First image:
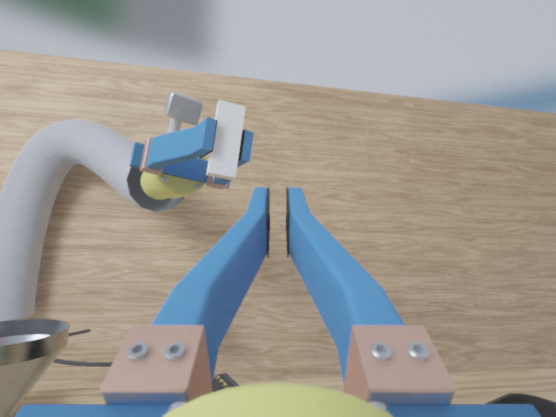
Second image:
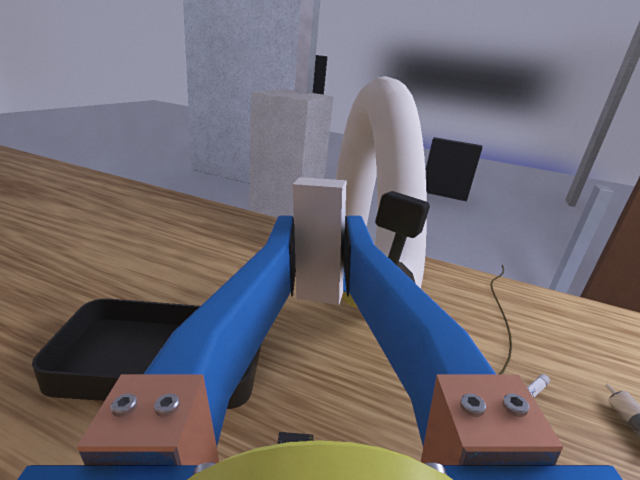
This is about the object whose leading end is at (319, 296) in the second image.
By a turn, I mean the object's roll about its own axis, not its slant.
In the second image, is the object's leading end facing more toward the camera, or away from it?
away
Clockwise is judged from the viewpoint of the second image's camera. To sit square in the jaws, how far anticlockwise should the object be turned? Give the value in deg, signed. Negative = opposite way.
13
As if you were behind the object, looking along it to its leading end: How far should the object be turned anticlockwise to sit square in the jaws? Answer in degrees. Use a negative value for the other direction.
13
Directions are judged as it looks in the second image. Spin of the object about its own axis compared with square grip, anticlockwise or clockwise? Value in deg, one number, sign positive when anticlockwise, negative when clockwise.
-13
